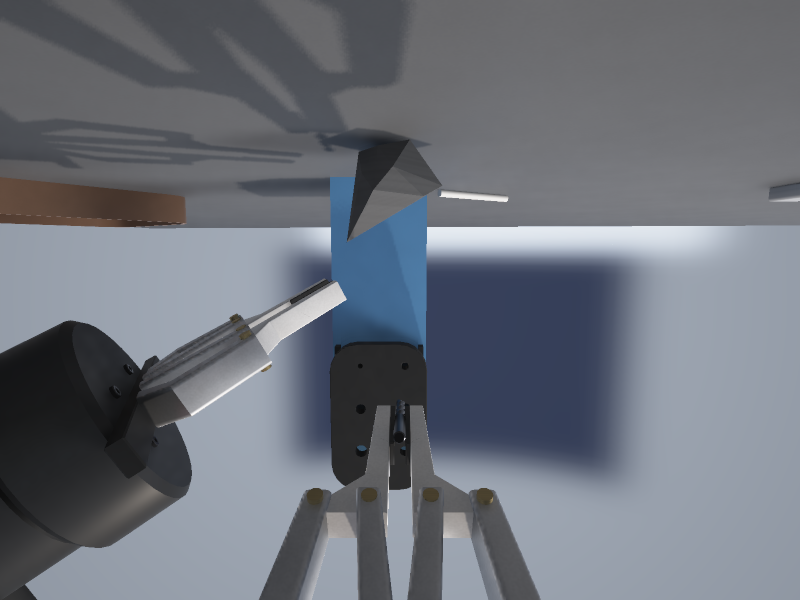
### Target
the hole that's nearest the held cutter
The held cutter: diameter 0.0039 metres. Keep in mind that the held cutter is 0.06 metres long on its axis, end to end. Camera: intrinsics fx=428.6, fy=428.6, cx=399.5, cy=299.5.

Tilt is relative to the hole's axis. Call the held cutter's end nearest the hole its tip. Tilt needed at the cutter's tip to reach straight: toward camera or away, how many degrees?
Toward, 10°
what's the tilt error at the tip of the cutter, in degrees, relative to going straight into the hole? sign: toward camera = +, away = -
-10°
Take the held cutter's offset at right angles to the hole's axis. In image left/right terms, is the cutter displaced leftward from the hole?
Yes
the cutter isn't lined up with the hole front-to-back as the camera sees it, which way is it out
forward, toward the camera
